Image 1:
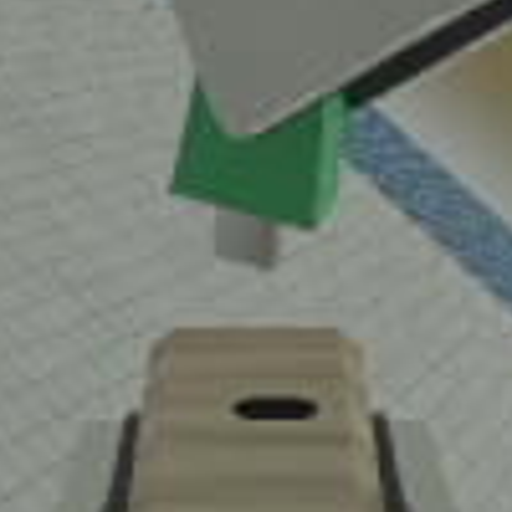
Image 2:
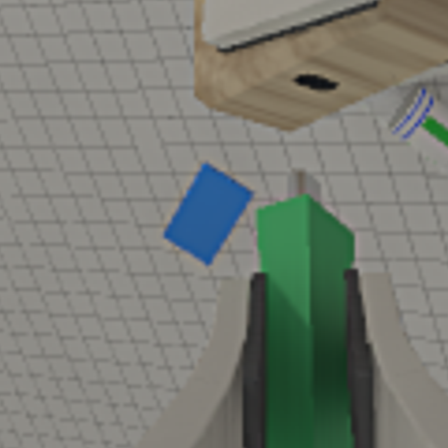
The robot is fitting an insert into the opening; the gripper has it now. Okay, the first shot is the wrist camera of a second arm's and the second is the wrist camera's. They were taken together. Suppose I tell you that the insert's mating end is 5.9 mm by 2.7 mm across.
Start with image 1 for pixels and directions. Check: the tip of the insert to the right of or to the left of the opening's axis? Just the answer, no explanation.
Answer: Left

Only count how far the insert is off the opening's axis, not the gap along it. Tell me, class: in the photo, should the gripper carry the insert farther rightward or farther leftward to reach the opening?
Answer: It should carry it farther rightward.

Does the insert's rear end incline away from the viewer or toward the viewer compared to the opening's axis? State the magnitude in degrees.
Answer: Toward, 5°

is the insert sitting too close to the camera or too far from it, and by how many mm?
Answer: too far from the camera, 5.5 mm

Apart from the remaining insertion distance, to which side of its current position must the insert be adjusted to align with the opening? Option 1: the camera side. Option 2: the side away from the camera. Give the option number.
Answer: 1

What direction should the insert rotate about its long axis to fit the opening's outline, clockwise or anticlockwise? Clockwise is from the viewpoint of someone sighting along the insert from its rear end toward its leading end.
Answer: Anticlockwise

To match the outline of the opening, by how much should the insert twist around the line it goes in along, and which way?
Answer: Anticlockwise, 18°.

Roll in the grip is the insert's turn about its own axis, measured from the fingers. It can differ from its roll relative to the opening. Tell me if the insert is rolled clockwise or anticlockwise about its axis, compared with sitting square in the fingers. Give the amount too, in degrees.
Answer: Anticlockwise, 28°

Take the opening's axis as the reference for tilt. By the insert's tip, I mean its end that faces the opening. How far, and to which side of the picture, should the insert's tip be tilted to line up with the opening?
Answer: 8° to the right
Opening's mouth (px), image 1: [275, 408]
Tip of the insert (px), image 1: [245, 256]
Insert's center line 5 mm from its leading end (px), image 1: [253, 201]
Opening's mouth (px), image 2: [316, 82]
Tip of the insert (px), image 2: [304, 179]
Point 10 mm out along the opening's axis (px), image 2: [321, 158]
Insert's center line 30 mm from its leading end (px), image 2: [311, 434]
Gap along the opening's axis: 10.5 mm
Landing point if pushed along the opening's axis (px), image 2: [300, 101]
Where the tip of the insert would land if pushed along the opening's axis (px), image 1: [245, 375]
